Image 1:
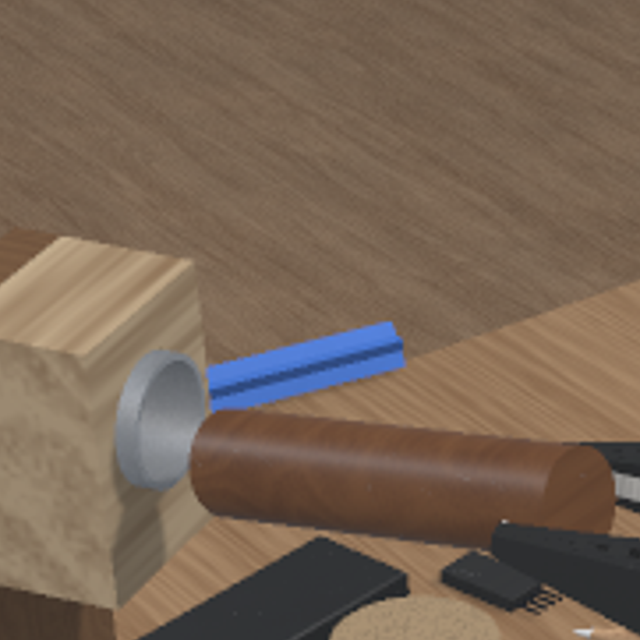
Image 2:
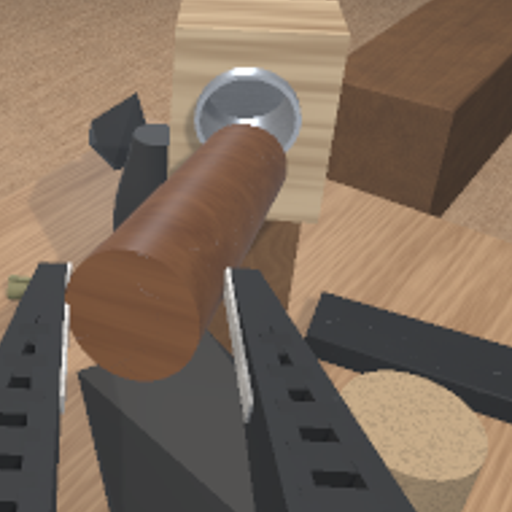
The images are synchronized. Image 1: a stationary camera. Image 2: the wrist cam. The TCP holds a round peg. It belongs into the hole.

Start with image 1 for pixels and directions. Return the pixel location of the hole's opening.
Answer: (170, 422)
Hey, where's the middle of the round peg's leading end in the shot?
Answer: (228, 462)
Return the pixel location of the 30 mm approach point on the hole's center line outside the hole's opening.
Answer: (323, 452)
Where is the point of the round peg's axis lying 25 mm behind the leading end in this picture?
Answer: (333, 475)
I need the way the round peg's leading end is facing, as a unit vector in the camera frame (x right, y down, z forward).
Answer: [-0.86, -0.15, 0.50]
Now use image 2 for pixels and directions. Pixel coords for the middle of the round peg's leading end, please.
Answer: (243, 164)
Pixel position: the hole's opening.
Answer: (247, 121)
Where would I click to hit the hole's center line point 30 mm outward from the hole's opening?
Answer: (248, 185)
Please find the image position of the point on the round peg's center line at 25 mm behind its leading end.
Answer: (218, 197)
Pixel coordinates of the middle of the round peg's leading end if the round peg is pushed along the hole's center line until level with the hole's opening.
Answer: (243, 142)
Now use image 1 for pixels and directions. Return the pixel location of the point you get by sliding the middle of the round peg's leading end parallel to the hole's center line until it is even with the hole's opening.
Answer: (173, 451)
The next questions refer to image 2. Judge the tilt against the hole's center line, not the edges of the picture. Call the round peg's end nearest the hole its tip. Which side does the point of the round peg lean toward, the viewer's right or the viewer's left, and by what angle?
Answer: The viewer's right, 11°
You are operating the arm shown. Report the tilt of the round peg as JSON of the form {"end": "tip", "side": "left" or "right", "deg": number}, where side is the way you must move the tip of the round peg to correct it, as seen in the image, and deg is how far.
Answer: {"end": "tip", "side": "left", "deg": 11}
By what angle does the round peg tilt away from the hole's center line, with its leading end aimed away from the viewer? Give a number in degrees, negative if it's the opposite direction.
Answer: 14
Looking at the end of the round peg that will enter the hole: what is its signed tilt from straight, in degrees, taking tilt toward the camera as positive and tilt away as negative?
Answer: -14°
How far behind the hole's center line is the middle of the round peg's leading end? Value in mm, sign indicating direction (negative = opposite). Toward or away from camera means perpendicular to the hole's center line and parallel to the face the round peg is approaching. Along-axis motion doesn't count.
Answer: 6
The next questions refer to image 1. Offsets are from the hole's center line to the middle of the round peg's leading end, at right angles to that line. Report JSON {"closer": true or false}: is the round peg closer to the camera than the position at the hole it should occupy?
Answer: {"closer": false}
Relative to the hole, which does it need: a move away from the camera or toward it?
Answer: toward
